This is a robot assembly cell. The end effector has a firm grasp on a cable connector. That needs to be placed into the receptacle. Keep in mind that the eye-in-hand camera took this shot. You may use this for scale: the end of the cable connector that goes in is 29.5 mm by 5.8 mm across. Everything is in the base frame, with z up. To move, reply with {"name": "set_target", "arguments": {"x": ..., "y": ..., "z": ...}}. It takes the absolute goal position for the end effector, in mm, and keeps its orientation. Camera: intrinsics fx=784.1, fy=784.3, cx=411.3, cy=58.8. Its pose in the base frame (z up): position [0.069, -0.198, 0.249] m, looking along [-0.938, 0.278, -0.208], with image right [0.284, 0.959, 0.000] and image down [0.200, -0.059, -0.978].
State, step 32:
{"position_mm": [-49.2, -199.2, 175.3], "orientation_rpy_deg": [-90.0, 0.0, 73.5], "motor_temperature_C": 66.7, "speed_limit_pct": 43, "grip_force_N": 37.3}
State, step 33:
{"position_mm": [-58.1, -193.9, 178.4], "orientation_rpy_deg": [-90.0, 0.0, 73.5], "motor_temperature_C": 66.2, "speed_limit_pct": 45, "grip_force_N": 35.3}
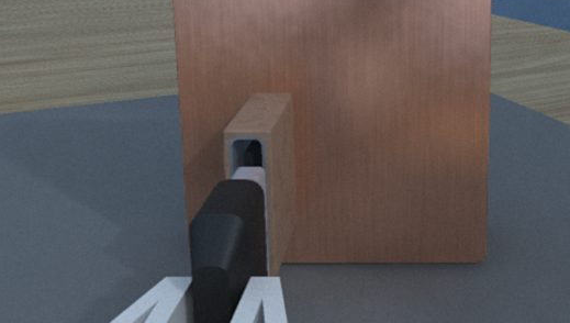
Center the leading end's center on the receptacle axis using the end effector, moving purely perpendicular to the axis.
{"name": "set_target", "arguments": {"x": -58.7, "y": -196.1, "z": 181.3}}

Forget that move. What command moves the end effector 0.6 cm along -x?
{"name": "set_target", "arguments": {"x": -64.1, "y": -193.9, "z": 178.4}}

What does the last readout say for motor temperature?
66.2 C
